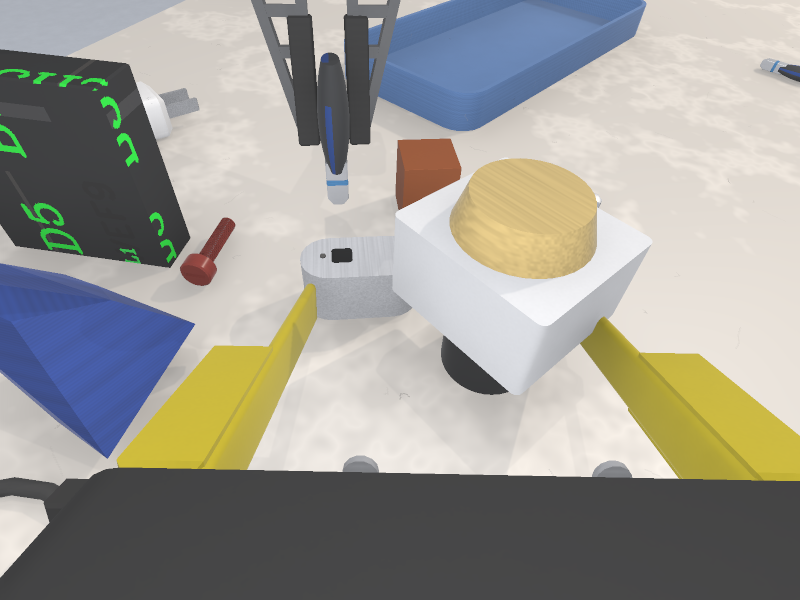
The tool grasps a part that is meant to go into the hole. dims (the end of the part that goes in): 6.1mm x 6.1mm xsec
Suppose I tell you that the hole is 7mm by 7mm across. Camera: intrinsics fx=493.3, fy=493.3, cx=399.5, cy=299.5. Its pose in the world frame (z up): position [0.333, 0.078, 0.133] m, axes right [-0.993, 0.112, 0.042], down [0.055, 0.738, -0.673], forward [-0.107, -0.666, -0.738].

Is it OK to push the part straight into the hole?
Yes. It's lined up and straight, so slide it straight in.
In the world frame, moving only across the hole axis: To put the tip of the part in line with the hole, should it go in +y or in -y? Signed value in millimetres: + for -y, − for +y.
0
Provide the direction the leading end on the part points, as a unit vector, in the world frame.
[0.00, 0.00, -1.00]
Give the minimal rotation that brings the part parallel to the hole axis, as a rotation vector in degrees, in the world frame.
[0, 0, 0]
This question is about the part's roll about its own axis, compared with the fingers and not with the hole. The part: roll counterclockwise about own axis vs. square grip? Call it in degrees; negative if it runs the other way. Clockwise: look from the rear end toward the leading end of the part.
0.0
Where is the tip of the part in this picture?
[338, 200]
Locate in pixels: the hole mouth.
[341, 255]
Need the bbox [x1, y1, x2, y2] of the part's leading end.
[332, 197, 344, 204]
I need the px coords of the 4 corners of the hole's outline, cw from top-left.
[331, 248], [351, 247], [352, 262], [331, 263]
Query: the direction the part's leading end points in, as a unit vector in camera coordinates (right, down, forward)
[-0.04, 0.67, 0.74]
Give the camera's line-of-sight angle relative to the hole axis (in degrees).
47.5°
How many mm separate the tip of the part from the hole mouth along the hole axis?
22 mm
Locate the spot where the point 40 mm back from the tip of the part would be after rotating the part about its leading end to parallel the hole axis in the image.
[330, 64]
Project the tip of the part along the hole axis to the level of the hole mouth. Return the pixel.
[341, 255]
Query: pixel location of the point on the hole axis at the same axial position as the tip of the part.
[338, 200]
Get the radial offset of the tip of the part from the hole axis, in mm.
0 mm
